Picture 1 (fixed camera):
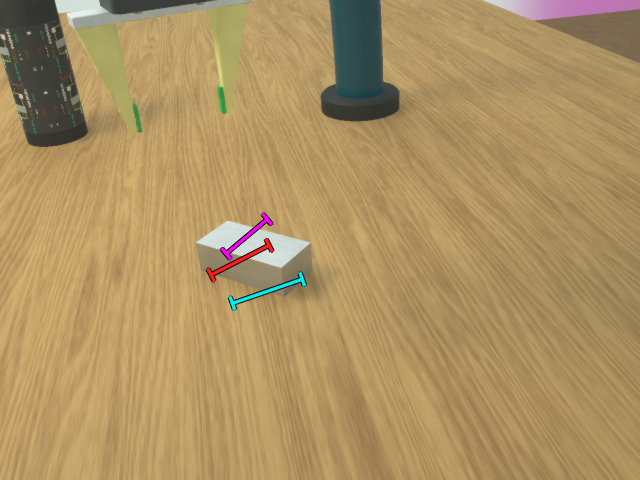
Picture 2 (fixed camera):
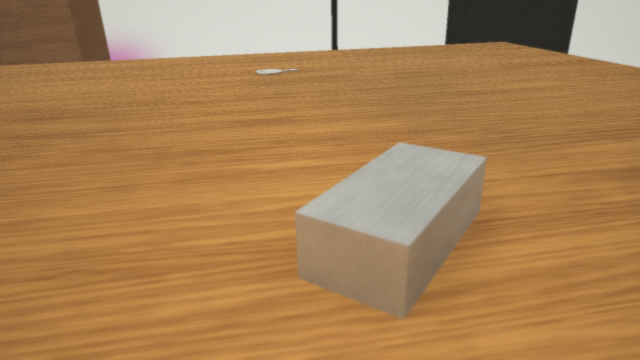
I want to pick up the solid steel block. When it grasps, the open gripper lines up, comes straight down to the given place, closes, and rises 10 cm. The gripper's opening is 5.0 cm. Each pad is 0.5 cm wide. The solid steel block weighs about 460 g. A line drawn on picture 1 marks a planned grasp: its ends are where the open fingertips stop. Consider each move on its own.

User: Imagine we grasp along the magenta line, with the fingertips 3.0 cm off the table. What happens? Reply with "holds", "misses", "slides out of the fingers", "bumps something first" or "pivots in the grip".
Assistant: misses

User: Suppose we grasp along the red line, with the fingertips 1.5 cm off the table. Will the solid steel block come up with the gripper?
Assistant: No.
